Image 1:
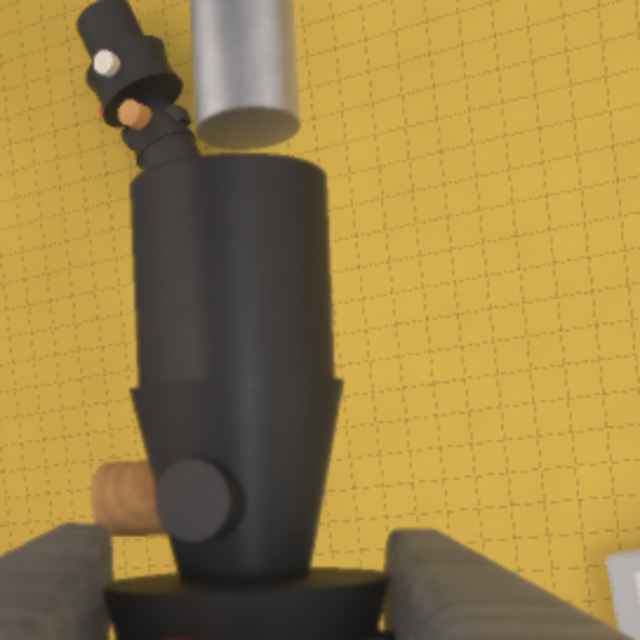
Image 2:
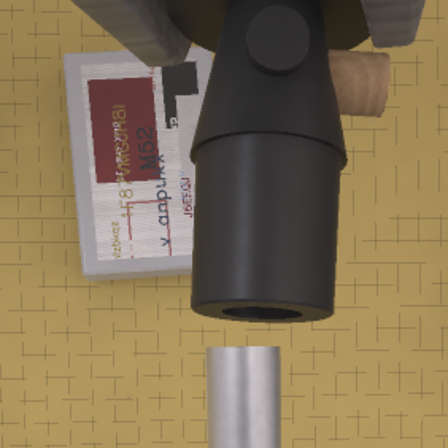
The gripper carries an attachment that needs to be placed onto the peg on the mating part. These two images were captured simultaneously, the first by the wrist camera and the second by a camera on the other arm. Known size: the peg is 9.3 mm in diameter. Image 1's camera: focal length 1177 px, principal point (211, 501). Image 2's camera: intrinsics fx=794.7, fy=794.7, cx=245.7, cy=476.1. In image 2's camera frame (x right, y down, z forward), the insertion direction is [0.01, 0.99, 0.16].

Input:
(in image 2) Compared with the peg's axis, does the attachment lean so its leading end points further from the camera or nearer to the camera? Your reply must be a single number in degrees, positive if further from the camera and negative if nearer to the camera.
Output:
-6

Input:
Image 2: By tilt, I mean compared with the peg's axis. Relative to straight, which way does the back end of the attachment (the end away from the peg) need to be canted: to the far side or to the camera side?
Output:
Camera side

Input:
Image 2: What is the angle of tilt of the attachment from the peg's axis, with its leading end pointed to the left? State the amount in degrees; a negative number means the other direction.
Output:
+3

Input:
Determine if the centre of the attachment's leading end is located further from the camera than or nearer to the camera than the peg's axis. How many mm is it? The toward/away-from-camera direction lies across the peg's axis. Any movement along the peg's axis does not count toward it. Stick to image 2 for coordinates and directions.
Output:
further, 0.5 mm

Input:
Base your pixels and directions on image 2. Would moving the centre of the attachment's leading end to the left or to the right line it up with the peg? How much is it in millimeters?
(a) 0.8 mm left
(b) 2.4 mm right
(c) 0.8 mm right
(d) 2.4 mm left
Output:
d

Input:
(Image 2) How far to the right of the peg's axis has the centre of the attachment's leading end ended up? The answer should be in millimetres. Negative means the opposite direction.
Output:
+2.4
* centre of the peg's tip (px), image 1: (248, 129)
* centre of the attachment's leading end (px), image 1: (228, 179)
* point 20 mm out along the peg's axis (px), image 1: (260, 350)
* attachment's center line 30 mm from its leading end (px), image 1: (241, 514)
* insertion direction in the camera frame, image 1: [-0.05, -0.99, 0.11]
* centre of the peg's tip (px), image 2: (243, 346)
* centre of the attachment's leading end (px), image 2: (262, 313)
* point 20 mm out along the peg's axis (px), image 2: (240, 177)
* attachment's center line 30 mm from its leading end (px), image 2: (272, 63)
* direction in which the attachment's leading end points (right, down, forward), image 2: [-0.04, 1.00, 0.06]
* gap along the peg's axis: 4.0 mm
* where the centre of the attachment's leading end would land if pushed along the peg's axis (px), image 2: (262, 346)
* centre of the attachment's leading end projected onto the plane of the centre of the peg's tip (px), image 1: (225, 136)

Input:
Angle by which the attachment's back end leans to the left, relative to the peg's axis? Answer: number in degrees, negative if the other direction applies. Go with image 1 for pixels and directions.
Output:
+1

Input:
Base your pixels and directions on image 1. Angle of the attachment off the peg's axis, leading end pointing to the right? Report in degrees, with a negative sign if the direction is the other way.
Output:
+1

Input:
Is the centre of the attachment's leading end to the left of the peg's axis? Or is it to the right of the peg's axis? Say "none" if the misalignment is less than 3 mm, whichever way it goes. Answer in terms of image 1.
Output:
none
